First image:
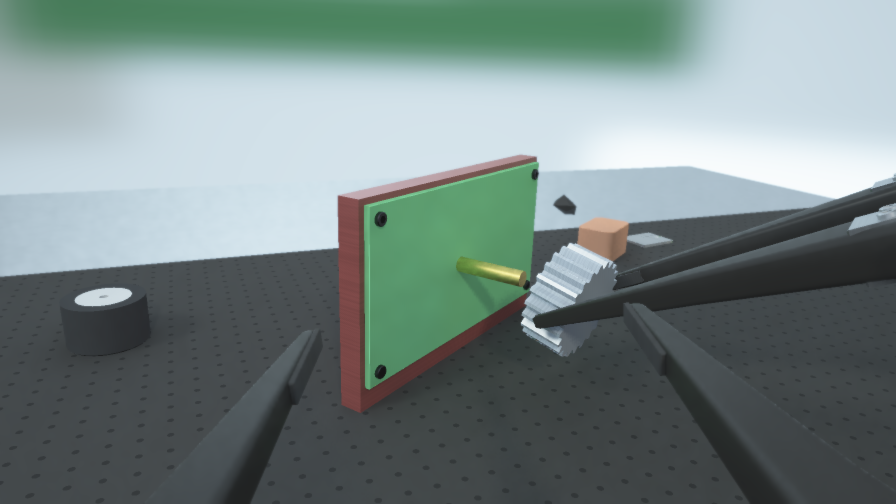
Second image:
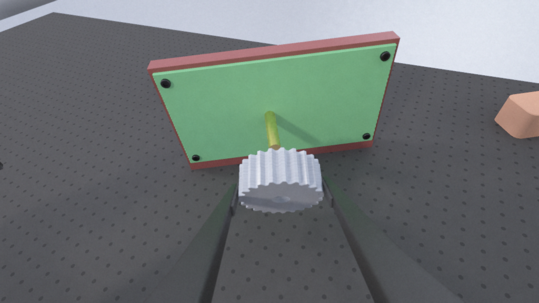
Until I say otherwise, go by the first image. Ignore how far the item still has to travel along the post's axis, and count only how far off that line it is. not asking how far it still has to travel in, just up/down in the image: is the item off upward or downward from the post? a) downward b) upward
a
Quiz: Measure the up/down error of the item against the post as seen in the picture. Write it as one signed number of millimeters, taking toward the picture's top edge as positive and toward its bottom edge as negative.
-1.5 mm
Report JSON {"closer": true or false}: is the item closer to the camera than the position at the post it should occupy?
{"closer": false}
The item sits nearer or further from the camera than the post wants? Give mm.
Further, 1.4 mm.
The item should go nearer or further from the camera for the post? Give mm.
Nearer, 1.4 mm.
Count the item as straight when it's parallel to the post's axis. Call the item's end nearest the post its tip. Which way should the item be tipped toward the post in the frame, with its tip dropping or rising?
dropping
